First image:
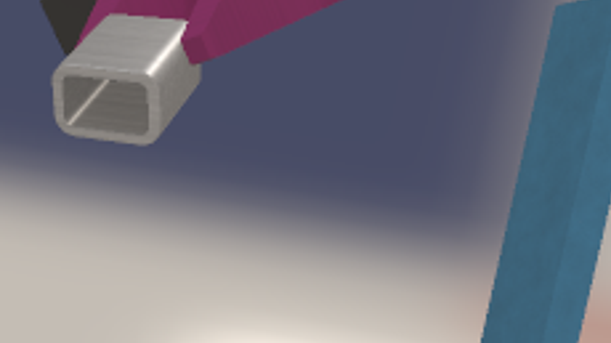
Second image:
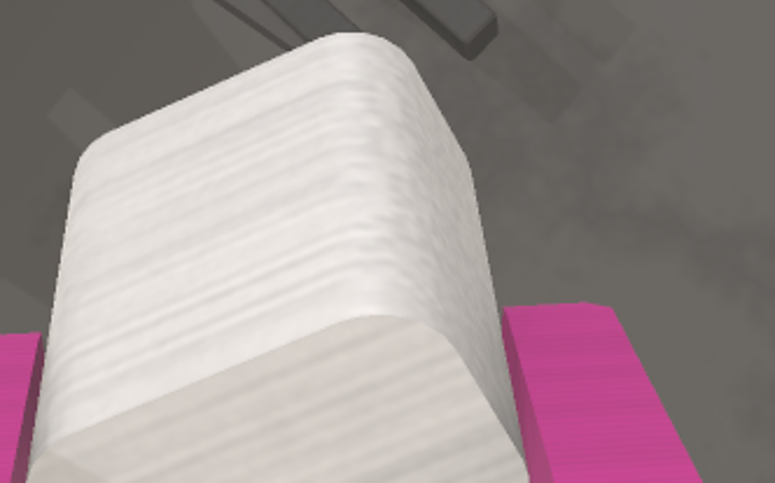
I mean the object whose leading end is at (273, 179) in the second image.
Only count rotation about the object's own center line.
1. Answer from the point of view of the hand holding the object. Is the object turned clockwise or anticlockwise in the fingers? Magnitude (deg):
25° anticlockwise
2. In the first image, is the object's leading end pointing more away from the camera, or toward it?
Toward
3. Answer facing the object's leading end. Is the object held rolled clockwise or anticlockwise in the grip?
Clockwise
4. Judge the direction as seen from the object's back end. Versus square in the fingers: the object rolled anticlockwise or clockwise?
Anticlockwise
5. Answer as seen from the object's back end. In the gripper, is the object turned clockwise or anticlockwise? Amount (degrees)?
25° anticlockwise
